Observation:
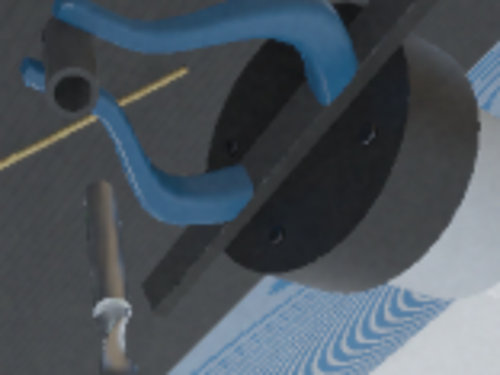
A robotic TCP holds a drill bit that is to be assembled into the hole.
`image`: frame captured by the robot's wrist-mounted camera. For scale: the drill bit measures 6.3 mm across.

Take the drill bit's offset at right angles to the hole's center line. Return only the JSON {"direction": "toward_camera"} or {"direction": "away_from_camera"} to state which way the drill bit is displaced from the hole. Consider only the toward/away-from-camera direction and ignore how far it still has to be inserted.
{"direction": "away_from_camera"}
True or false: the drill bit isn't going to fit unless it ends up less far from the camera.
True
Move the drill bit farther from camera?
No
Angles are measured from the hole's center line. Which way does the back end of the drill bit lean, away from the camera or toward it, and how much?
Toward the camera, 2 degrees.
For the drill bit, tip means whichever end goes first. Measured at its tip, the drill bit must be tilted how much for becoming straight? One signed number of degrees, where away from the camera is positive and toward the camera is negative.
-2°
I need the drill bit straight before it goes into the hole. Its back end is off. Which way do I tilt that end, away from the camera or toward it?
Away from the camera.
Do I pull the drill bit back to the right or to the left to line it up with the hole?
left
